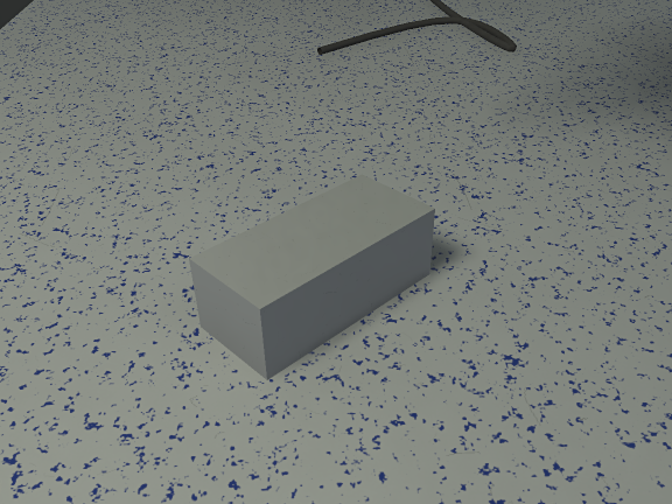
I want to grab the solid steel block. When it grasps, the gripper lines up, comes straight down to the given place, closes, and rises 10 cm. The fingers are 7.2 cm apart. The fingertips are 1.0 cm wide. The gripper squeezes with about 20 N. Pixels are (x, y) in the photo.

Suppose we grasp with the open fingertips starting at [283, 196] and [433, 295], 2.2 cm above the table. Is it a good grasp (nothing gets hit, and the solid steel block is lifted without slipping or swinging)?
Yes
